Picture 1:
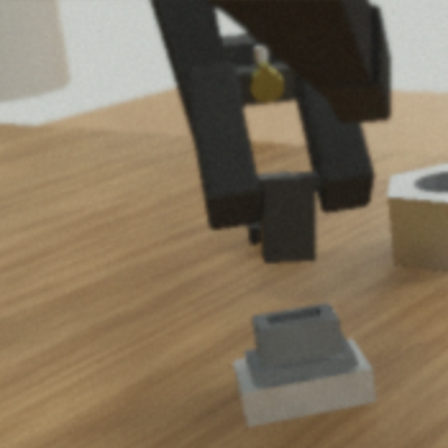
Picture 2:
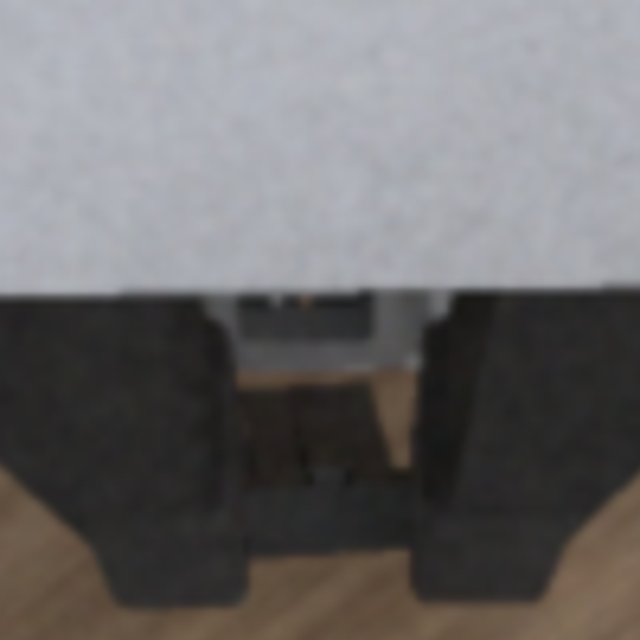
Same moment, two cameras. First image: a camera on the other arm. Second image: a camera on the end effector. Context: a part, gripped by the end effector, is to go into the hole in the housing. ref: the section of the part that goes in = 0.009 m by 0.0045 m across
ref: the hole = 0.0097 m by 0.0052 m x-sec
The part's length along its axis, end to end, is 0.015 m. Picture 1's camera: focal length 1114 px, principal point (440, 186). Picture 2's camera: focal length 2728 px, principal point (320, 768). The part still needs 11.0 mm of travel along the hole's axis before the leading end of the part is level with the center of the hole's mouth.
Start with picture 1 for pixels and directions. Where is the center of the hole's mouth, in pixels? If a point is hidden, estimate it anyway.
(294, 315)
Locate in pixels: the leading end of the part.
(288, 259)
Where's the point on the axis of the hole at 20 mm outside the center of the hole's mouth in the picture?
(280, 206)
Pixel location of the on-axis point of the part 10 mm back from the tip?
(288, 203)
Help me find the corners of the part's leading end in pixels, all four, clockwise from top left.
(261, 257), (312, 254), (316, 261), (264, 264)
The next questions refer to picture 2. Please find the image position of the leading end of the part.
(305, 412)
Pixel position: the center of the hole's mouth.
(305, 308)
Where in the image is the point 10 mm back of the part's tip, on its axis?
(321, 483)
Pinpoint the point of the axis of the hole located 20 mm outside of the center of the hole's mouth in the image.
(305, 433)
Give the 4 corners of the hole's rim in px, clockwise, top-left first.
(235, 274), (373, 272), (373, 341), (237, 343)
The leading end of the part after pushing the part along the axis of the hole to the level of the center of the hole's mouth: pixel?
(305, 344)
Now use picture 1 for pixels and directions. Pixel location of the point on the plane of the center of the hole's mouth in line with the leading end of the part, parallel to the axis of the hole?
(296, 320)
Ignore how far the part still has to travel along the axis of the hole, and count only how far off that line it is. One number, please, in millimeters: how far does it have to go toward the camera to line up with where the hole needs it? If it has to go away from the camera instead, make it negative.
-2.8 mm
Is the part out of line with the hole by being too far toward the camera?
Yes
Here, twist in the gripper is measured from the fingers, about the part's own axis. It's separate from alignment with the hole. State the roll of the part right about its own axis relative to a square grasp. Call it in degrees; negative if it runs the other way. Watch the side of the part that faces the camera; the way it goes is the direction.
-0.1
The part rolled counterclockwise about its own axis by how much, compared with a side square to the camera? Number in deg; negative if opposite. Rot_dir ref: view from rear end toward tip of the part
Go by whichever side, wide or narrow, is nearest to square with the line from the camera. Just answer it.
7.9
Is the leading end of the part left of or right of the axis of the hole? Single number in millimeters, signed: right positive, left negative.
0.3
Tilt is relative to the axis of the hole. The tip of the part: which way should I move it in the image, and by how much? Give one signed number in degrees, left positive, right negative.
-6.2°
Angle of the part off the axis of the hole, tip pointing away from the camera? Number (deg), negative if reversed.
1.2
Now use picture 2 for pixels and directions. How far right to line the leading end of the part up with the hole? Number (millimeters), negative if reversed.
0.0
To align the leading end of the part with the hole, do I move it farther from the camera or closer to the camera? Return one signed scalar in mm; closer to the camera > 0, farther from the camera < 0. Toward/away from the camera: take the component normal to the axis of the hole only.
2.8
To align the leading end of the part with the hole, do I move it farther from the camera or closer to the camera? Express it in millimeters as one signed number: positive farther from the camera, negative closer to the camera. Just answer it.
-2.8
